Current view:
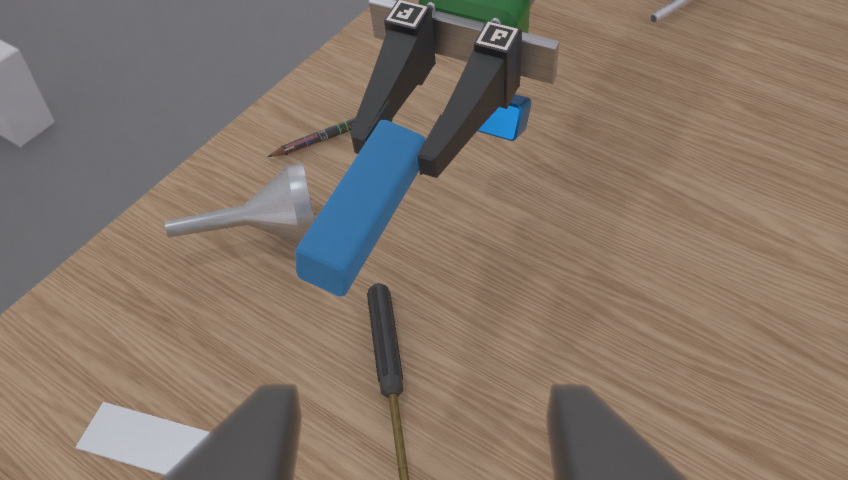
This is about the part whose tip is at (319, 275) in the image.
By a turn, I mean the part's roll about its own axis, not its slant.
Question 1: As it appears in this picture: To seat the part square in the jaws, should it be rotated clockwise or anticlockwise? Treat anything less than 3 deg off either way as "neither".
Anticlockwise

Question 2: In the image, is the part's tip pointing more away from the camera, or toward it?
Toward
